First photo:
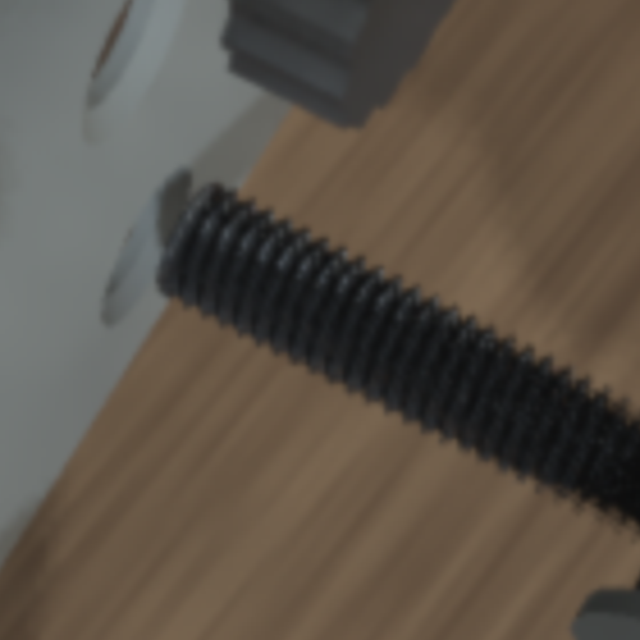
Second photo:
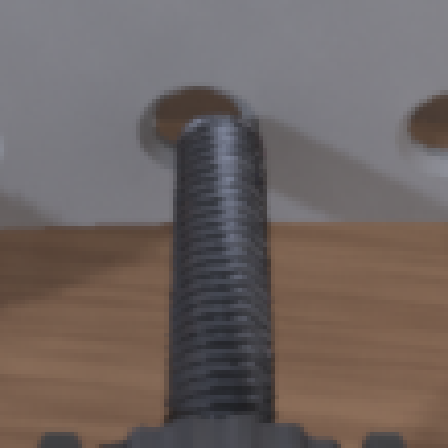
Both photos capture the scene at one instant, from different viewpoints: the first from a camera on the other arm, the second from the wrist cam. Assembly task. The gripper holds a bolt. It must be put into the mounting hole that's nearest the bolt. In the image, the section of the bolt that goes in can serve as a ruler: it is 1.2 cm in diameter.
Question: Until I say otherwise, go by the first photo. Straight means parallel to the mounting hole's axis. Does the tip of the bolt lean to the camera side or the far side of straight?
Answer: It leans to the far side, by 2°.
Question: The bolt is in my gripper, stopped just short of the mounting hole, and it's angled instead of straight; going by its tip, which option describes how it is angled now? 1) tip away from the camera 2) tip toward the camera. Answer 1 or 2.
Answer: 1
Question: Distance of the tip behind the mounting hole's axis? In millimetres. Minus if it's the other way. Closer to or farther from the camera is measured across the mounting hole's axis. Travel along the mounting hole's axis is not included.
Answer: 1
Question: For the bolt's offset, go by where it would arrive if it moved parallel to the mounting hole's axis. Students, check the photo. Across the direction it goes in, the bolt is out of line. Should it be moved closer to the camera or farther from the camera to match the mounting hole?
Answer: Closer
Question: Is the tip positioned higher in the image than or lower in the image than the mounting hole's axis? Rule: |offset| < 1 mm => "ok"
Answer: Higher
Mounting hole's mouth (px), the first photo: (147, 247)
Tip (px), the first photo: (186, 236)
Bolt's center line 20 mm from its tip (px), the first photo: (376, 336)
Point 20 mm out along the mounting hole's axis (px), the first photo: (337, 347)
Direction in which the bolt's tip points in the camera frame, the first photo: [-0.86, -0.48, 0.19]
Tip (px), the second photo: (220, 145)
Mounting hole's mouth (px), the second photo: (198, 132)
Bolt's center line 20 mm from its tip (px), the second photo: (220, 257)
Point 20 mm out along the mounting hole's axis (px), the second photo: (199, 243)
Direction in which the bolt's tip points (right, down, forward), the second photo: [0.00, -0.87, 0.49]
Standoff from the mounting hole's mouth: 3 mm
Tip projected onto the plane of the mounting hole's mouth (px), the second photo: (219, 132)
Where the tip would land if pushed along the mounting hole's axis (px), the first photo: (162, 223)
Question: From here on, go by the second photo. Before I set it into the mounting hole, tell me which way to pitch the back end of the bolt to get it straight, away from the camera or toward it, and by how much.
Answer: Away from the camera by 2°
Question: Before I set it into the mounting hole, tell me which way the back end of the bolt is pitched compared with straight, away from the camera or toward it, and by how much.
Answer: Toward the camera by 2°
